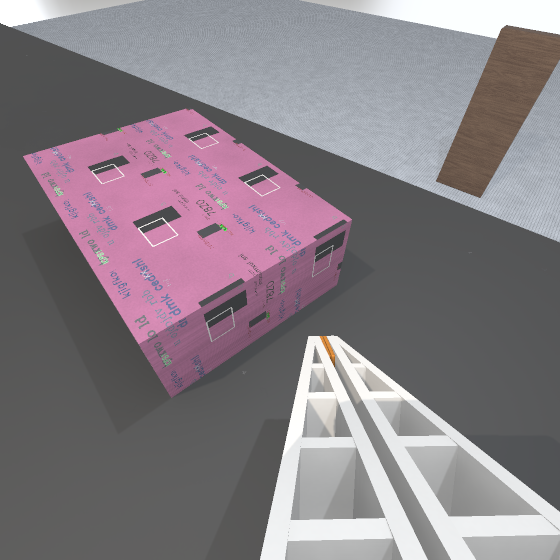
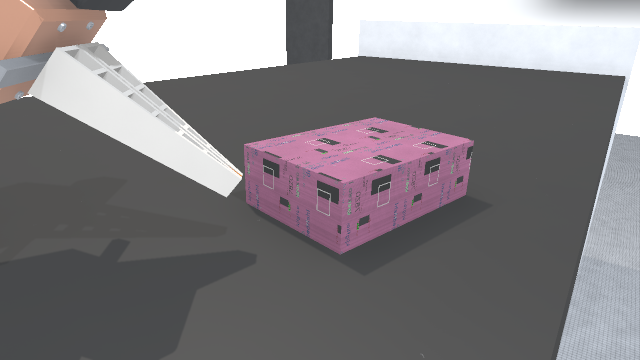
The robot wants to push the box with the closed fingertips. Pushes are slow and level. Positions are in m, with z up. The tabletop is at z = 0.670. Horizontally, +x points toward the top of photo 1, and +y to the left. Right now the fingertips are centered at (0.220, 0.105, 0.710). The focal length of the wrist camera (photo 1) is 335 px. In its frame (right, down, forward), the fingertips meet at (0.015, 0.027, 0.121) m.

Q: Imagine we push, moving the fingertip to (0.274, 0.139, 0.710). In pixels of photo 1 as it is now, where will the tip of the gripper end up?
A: (239, 248)

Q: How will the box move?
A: It slides along with almost no turn.
